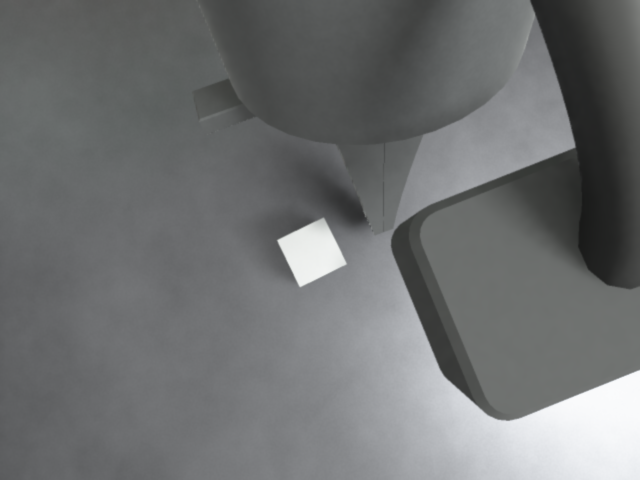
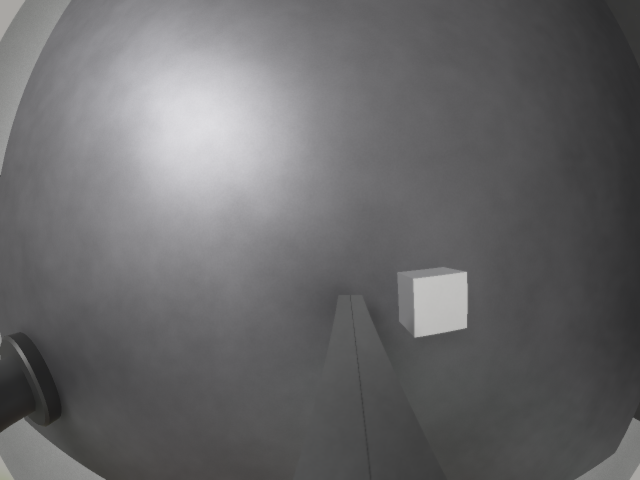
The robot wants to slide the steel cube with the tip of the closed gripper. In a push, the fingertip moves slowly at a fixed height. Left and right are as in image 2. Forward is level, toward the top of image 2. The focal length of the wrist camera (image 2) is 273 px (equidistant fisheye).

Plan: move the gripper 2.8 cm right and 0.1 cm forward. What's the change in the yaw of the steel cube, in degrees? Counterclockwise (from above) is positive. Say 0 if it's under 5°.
0

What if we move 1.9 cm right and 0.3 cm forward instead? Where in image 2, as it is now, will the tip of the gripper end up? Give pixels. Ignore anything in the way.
(391, 295)

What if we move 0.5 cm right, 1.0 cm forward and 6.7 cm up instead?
(407, 328)

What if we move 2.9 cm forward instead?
(349, 235)

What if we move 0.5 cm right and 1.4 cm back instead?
(359, 332)

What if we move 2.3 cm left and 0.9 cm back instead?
(296, 324)

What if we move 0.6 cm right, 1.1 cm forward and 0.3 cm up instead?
(365, 278)
